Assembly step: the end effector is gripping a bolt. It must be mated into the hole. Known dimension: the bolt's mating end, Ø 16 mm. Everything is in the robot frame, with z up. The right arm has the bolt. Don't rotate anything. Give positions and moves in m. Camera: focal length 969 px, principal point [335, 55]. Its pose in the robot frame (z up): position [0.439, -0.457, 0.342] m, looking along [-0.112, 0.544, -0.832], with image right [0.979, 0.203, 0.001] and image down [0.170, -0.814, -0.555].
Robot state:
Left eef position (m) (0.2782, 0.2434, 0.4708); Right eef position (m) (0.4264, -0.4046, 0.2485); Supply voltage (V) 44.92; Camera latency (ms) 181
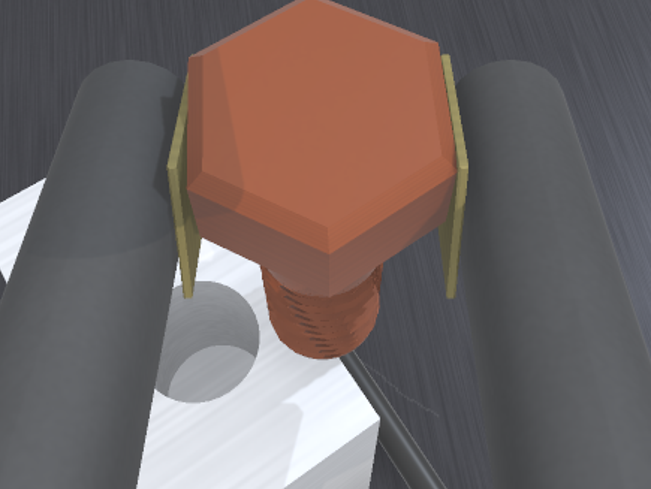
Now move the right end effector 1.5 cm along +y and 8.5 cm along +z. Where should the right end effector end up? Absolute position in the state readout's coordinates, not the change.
(0.4264, -0.3896, 0.3335)

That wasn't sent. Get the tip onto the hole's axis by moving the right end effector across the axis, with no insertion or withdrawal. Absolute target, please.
(0.4100, -0.4124, 0.2485)
